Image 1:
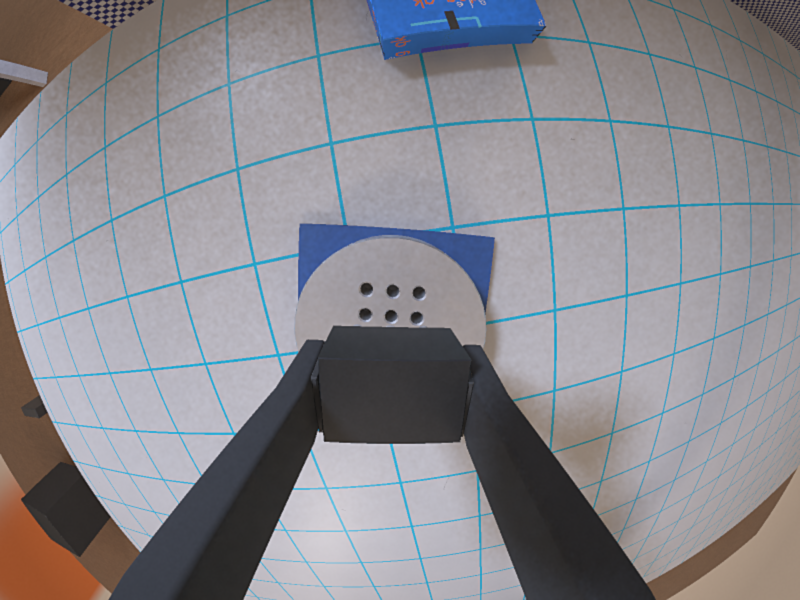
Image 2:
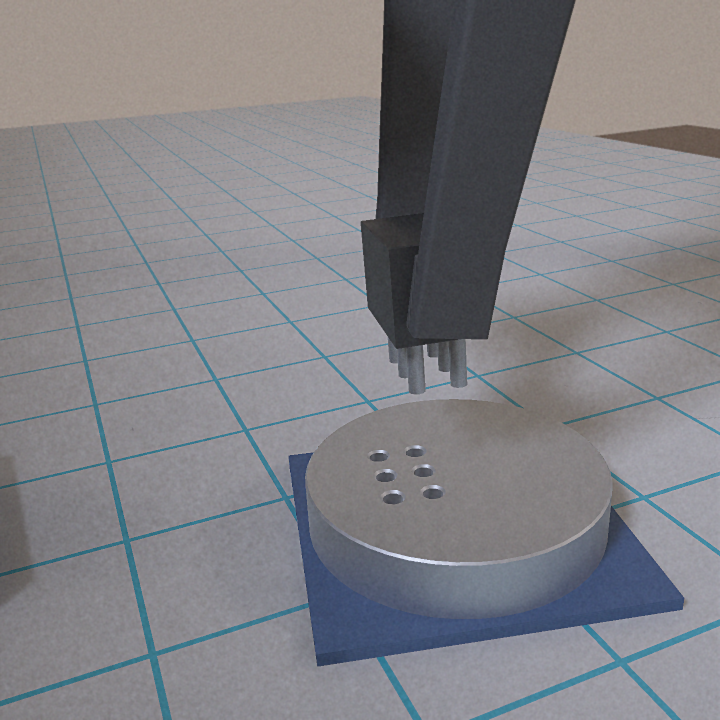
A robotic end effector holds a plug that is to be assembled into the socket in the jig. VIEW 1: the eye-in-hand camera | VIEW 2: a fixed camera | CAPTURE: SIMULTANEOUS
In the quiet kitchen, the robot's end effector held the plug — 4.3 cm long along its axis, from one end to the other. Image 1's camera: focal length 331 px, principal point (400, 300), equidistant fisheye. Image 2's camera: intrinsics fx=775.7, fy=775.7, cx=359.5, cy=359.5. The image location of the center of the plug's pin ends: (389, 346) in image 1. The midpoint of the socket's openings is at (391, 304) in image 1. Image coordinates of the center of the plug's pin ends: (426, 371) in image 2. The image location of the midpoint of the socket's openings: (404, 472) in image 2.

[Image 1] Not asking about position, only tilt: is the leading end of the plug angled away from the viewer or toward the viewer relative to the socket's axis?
away
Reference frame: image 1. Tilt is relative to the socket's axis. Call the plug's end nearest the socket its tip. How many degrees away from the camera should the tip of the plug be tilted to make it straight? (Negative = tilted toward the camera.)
-2°
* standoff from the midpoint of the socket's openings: 33.3 mm
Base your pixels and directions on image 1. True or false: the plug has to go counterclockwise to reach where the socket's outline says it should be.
False.
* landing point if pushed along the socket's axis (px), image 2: (428, 469)
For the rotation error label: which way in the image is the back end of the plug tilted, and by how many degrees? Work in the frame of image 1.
Right, 2°
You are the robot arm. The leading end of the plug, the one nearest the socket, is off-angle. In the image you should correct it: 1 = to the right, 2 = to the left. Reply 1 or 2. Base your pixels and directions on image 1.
1
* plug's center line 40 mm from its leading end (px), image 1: (393, 400)
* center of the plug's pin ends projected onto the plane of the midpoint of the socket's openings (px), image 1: (391, 319)
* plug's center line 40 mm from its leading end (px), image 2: (418, 237)
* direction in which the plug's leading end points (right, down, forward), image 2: [0.09, 0.93, 0.37]
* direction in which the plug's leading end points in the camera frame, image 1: [-0.05, -0.21, 0.98]
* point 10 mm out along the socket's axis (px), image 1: (391, 309)
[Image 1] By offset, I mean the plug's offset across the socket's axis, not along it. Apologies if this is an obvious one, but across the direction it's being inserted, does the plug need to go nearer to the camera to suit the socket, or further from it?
nearer
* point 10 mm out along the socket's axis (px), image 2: (403, 444)
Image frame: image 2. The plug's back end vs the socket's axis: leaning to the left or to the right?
left
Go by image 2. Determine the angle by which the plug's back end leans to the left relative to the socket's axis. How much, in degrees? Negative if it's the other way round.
+2
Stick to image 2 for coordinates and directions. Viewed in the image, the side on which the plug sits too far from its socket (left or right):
Right
